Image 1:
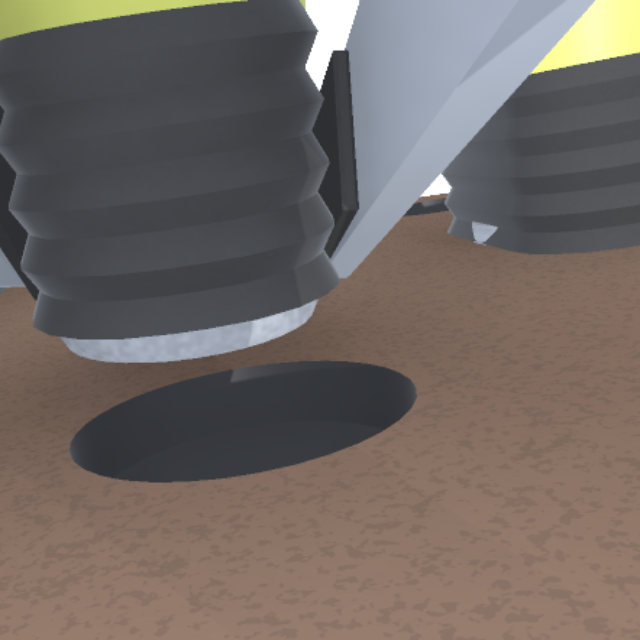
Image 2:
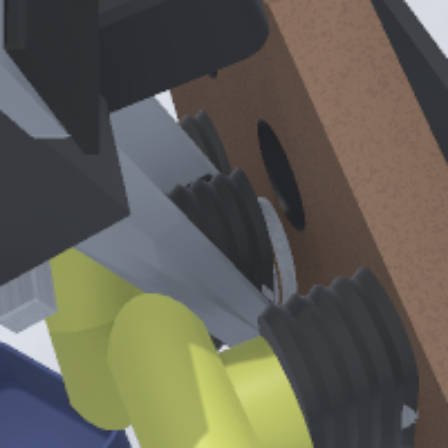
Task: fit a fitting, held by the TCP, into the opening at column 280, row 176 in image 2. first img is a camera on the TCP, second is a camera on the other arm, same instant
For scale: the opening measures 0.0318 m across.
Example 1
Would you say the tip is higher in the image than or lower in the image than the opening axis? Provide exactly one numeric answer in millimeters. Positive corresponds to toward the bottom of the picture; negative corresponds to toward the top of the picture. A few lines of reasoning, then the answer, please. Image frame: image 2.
Tip at [277, 248], opening at [280, 176]
Gap along the axis ≈ 4.2 mm
Pushed straight in, it lands at [291, 243]
Its miss has a component of 66.1 px toward the bottom of the picture
Scale that way ≈ 3.68 px/mm
Offset = 66.1 / 3.68 = 18.0 mm
So: 18.0
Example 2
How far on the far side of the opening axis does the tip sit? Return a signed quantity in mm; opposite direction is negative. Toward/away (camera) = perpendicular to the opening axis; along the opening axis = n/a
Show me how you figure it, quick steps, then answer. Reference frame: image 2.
Image 2: tip at [277, 248], opening at [280, 176]
Image 1: tip at [189, 322], opening at [240, 411]
Let g be the gap along the axis, d the offset away from image 2's camera, and s the offset downward in image 2
s ≈ 18.0 mm
In image 2 it looks 7.8 mm out along the axis: 0.98 g + 0.2 d - 0.01 s = 7.8
In image 1 it looks -4.0 mm across the axis (right is positive): 0.57 d - 0.82 s = -4.0
Solving: g = 4.3 mm, d = 18.9 mm
So: 18.9
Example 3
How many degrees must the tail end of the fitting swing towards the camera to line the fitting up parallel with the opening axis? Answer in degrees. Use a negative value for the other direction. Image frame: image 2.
-2
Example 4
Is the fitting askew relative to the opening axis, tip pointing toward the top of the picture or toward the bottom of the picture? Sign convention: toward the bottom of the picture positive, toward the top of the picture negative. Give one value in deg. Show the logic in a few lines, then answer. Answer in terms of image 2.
Tip at [277, 248]
50 mm back along its center line: [103, 300]
If it were straight, that would be at [107, 313]
The difference has a component of 14.4 px toward the top of the picture
At about 3.71 px/mm, that's 14.4 / 3.71 = 3.9 mm
Its tail end leans asin(3.9 / 50) = 4° that way, so its tip points toward the bottom of the picture
So: 4
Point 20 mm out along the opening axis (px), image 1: [200, 192]
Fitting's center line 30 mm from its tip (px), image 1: [150, 56]
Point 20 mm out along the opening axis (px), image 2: [210, 202]
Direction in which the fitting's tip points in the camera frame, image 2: [0.92, -0.28, 0.26]
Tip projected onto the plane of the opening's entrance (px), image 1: [196, 355]
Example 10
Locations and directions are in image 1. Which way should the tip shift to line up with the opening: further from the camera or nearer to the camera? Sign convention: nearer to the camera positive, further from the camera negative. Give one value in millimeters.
25.8
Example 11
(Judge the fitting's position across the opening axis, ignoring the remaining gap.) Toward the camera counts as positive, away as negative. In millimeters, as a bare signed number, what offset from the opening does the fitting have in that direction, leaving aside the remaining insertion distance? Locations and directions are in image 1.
-25.8
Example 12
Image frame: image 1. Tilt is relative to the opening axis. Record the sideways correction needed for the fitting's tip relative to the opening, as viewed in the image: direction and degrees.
Right, 2°
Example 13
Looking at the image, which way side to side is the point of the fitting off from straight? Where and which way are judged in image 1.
Left
